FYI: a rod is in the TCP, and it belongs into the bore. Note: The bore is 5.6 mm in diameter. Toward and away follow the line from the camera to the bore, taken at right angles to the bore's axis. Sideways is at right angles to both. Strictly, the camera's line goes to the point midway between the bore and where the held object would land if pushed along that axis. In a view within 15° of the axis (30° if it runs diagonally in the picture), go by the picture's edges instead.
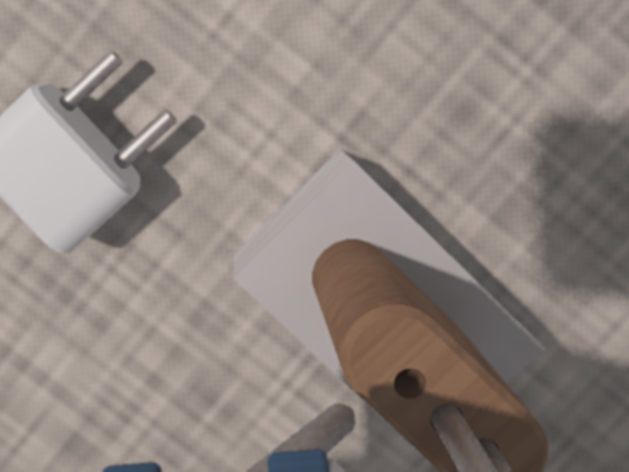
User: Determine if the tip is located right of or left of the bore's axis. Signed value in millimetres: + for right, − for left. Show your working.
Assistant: Tip at (348, 412), bore at (409, 383)
Gap along the axis ≈ 3.3 mm
Pushed straight in, it lands at (345, 402)
Its miss has a component of 66.8 px left
Scale that way ≈ 5.83 px/mm
Offset = 66.8 / 5.83 = 11.5 mm
Answer: -11.5
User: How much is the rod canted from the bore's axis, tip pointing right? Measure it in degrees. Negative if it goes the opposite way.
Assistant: 28
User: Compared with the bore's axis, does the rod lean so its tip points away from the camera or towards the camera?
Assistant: Away
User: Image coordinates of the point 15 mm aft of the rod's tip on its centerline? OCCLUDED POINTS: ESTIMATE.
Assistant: (307, 446)
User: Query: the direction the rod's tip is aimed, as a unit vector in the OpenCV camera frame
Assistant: [0.58, -0.01, 0.82]
